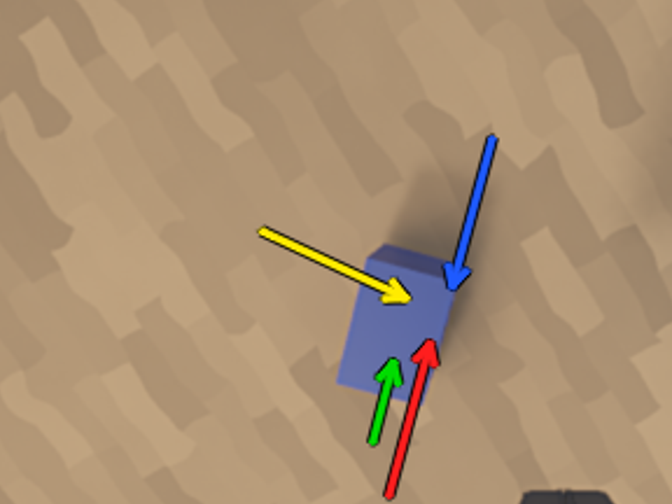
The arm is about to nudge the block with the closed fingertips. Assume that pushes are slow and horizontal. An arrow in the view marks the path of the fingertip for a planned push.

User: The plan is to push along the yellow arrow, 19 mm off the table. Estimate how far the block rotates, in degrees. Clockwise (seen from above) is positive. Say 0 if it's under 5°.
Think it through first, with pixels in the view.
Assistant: The push goes from (262, 231) to (405, 298).
In the view, it goes mostly right.
The center of mass is at (402, 321). Projected to the push's height, it's at (398, 327).
The push's line passes above the center of mass.
Pushing right, above the center of mass, turns it clockwise.
Answer: 47
